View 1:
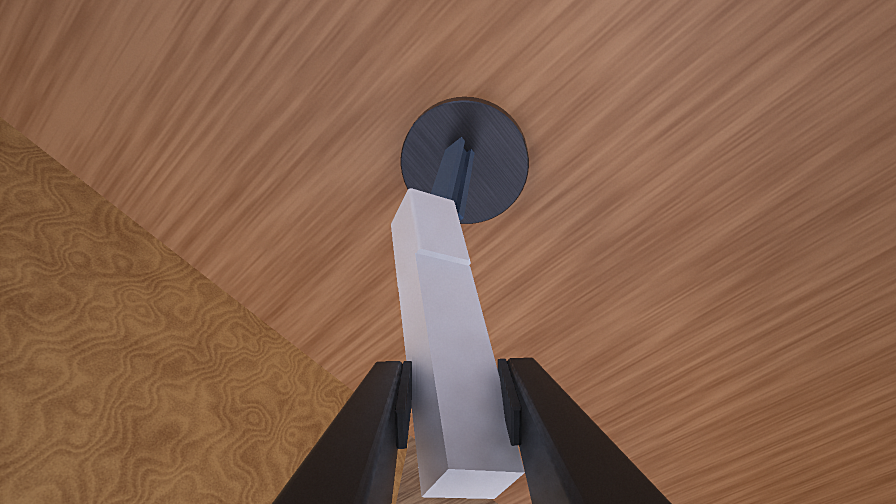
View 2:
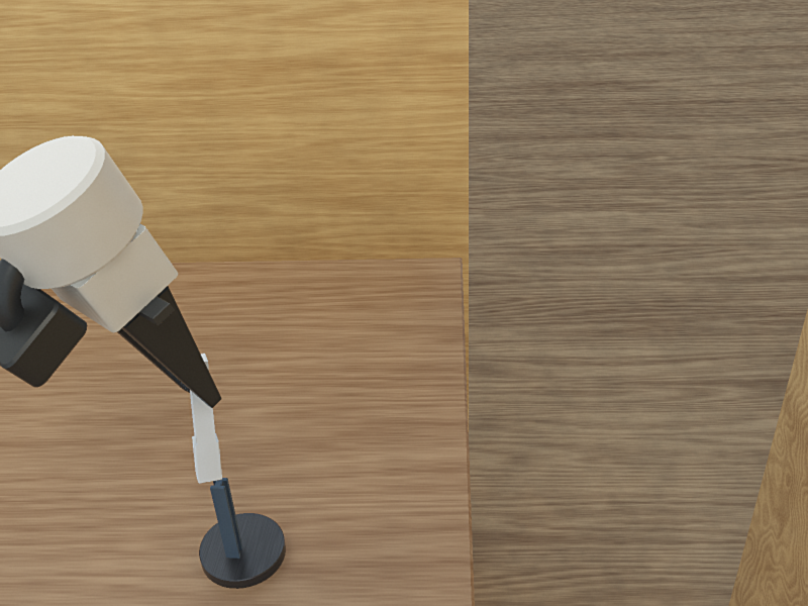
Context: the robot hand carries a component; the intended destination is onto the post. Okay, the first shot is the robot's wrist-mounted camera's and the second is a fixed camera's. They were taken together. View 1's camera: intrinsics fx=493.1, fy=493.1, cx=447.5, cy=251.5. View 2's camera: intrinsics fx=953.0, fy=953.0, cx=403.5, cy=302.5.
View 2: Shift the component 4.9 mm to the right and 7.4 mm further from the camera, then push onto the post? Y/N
No. Tilt the component's tail end 6 deg to the left and 19 deg nearer to the camera, pivoting on its leading end. Roll it 25 deg clockwise, as seen from its tail end. Then make that move, and guide it straight on.
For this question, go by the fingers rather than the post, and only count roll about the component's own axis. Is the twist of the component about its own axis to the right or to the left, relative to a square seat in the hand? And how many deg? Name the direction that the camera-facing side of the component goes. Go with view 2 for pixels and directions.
left, 26 deg
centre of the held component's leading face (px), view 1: [422, 213]
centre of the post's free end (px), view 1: [443, 216]
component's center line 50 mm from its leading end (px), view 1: [449, 358]
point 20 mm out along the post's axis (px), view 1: [436, 246]
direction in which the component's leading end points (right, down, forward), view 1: [-0.15, -0.68, 0.72]
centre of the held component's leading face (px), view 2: [209, 476]
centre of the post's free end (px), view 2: [218, 482]
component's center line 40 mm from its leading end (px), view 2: [202, 416]
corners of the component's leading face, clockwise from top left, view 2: [195, 473], [219, 469], [222, 479], [198, 483]
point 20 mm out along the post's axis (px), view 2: [213, 459]
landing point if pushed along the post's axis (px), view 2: [212, 492]
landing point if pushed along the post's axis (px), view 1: [429, 193]
